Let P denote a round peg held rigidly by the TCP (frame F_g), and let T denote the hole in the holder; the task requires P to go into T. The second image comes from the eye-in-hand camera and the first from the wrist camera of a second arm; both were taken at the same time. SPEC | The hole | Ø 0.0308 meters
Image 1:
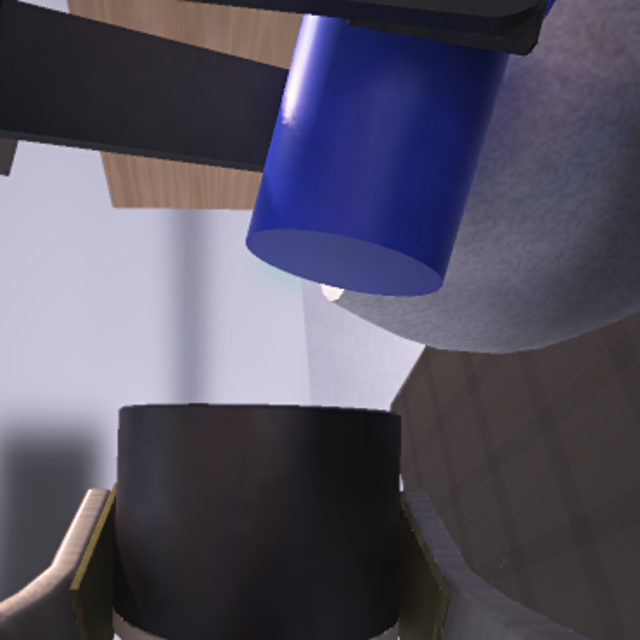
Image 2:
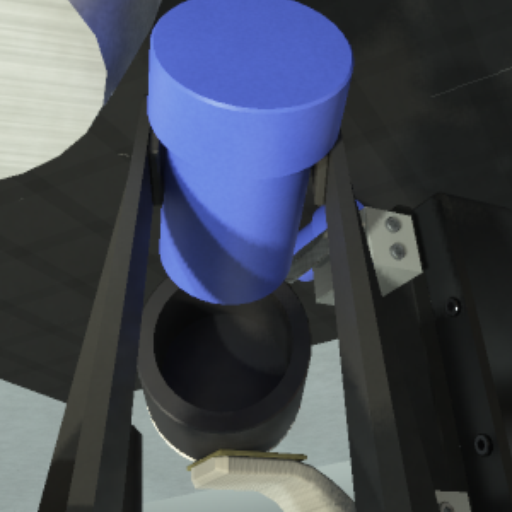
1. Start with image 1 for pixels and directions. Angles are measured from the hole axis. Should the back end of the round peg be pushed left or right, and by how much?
Left, 14°
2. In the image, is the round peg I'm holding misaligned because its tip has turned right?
No
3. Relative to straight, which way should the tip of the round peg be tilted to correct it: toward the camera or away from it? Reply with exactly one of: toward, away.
toward
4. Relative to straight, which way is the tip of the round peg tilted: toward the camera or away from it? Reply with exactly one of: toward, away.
away
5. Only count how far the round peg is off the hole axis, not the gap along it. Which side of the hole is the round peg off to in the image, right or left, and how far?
Right, 11.2 mm
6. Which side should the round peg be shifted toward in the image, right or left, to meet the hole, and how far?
Left, 11.2 mm
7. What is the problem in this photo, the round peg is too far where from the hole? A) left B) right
B
